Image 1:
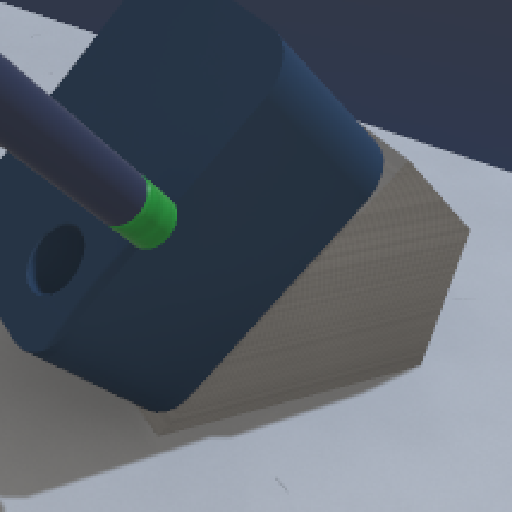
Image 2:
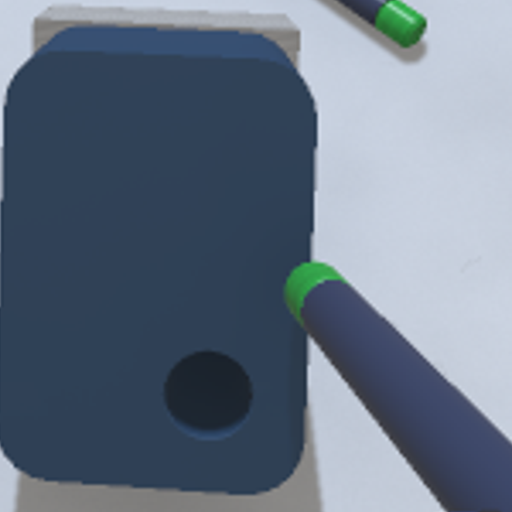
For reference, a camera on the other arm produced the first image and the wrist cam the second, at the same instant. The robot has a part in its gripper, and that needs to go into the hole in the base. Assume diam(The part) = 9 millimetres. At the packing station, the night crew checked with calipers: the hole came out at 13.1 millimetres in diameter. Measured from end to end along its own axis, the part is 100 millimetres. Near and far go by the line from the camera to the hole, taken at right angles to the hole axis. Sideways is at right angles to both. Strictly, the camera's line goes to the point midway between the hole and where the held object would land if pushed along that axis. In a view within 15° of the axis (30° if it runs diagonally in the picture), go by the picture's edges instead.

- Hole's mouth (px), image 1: (54, 258)
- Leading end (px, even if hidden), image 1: (155, 224)
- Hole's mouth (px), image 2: (208, 395)
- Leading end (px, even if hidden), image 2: (312, 290)
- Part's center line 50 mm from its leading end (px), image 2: (448, 442)
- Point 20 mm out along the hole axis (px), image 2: (211, 465)
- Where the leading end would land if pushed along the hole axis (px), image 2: (312, 288)
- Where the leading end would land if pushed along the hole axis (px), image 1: (157, 226)

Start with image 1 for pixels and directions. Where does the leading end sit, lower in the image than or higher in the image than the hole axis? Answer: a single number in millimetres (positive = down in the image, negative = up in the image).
-14

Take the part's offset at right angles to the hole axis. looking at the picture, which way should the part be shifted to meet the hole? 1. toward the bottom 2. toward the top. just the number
1

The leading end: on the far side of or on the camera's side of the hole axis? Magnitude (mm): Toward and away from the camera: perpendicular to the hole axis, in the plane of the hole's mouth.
Camera's side, 18 mm

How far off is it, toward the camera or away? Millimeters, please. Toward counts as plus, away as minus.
+18 mm

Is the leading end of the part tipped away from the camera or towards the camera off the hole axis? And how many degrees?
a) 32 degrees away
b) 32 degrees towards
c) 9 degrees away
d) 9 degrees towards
c

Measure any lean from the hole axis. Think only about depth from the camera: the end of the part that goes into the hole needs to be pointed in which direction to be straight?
Toward the camera

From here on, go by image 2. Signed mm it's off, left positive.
-18 mm

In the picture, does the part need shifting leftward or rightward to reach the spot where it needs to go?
It needs shifting leftward.
